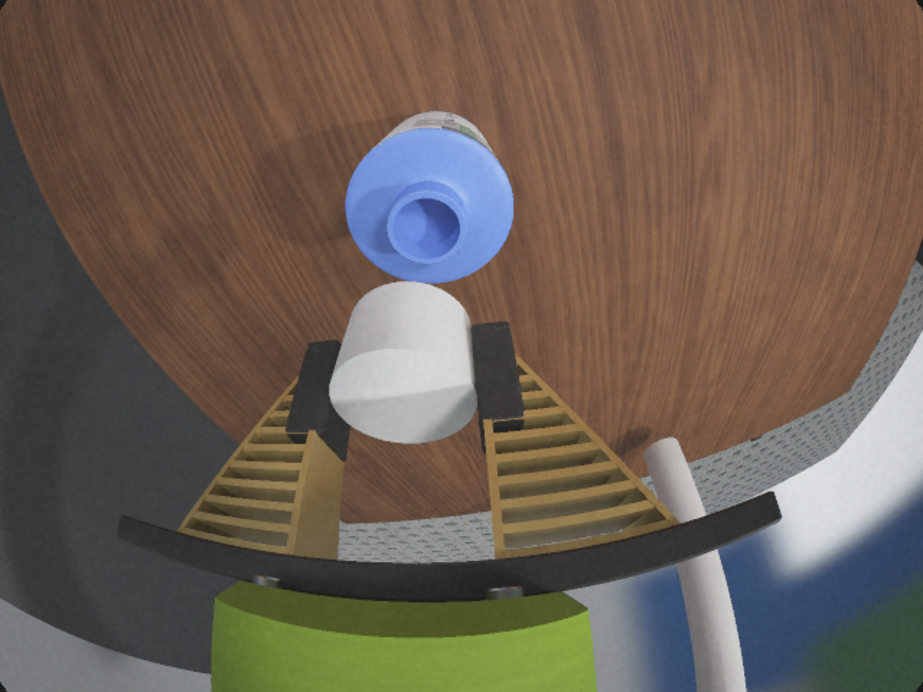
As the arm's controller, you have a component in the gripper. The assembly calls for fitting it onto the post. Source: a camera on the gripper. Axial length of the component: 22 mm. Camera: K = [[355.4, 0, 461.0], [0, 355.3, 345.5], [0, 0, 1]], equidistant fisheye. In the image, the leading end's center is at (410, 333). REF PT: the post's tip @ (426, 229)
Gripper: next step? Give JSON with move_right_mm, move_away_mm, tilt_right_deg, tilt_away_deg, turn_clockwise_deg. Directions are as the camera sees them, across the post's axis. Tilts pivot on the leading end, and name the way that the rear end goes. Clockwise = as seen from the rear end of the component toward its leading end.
{"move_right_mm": 0.9, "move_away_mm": -9.3, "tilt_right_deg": 0, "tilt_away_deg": 0, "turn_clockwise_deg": 0}
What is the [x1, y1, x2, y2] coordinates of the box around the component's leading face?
[350, 280, 471, 375]
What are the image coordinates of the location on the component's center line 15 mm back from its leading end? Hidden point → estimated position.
(405, 377)
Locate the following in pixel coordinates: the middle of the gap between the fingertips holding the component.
(409, 352)
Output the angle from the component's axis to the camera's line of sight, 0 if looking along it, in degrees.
40 degrees
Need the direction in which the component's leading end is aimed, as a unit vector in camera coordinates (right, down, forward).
[-0.03, -0.67, 0.74]
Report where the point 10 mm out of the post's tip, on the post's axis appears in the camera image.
(424, 242)
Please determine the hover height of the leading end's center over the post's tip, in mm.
42.9 mm
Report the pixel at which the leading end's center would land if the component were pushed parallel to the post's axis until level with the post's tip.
(420, 253)
